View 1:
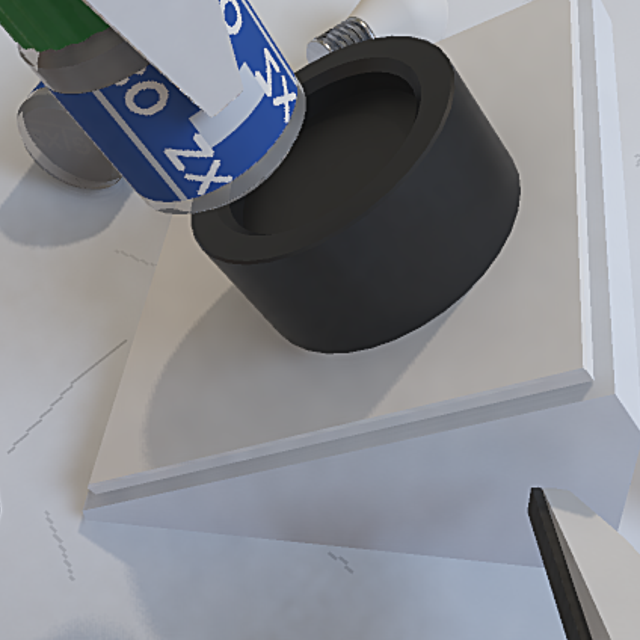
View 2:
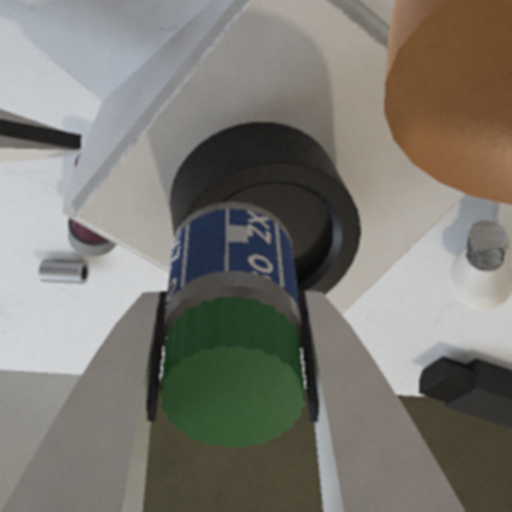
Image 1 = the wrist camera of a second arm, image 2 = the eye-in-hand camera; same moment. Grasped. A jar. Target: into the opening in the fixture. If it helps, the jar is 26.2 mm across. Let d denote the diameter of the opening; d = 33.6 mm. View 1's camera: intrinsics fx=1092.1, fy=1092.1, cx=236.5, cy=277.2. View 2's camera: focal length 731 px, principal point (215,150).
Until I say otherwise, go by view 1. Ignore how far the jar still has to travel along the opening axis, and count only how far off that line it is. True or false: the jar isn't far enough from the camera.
True
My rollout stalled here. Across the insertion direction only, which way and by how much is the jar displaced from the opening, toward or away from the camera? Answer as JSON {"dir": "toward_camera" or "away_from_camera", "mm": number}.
{"dir": "toward_camera", "mm": 13}
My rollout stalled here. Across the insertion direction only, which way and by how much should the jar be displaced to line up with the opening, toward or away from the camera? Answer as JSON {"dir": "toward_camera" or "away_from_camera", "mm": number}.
{"dir": "away_from_camera", "mm": 13}
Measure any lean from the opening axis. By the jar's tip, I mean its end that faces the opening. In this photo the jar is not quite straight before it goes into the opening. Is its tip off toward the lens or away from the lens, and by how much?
Away from the lens, 8°
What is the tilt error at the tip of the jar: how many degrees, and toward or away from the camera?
8° away from the camera
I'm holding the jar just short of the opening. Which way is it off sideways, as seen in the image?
Left.
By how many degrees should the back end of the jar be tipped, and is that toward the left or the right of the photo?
3°, toward the left.
